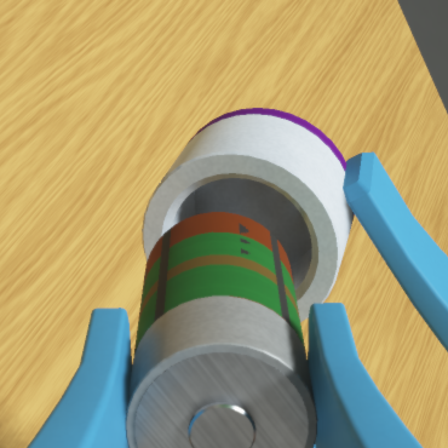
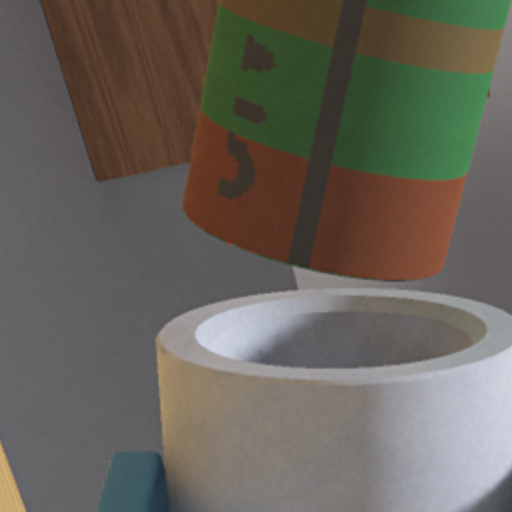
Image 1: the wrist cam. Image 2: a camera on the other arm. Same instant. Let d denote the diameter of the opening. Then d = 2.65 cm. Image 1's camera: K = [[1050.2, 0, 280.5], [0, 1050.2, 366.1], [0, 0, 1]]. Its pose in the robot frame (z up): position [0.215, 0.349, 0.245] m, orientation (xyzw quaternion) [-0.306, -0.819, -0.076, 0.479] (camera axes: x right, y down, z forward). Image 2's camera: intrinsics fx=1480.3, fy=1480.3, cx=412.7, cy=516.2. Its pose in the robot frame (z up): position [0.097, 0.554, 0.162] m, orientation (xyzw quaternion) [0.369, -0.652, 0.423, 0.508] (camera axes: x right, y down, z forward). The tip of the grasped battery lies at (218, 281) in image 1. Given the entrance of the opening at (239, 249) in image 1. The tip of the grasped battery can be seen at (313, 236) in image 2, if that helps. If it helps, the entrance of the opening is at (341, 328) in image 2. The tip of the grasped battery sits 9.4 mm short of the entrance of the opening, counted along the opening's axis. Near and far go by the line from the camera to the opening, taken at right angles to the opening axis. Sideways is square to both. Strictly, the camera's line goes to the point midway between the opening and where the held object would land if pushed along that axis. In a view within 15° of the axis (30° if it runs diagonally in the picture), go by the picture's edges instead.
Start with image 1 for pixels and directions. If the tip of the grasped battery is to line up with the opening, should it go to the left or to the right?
Right
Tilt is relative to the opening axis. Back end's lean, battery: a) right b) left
a
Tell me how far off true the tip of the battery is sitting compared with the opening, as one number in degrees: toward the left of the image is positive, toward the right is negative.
11°
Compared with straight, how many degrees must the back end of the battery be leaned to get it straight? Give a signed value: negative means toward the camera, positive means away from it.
+10°
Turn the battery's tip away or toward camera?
toward
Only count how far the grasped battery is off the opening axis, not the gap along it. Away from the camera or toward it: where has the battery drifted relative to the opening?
Away from it
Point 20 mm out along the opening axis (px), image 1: (214, 301)
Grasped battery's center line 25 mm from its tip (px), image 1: (220, 345)
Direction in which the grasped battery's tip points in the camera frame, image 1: [-0.06, -0.47, 0.88]
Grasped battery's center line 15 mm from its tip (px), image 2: (347, 83)
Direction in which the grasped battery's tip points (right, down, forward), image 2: [-0.24, 0.88, 0.40]
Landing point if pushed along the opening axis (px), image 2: (316, 330)
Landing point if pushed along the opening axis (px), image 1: (230, 257)
